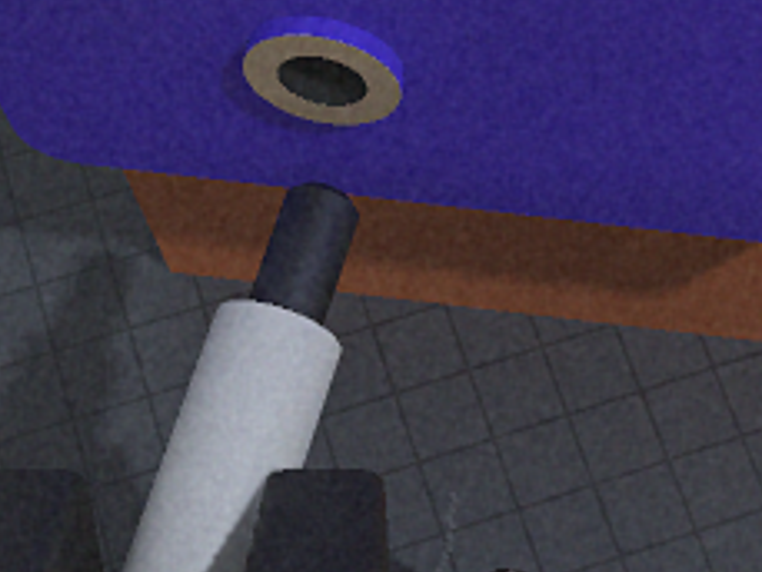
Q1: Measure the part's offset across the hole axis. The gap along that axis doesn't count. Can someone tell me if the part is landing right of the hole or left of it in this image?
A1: It's landing right of it.
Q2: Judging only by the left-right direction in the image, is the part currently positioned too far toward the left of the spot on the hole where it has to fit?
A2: No
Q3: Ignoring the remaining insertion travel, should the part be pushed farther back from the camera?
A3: No.
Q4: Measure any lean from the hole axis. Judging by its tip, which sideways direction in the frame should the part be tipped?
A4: Left
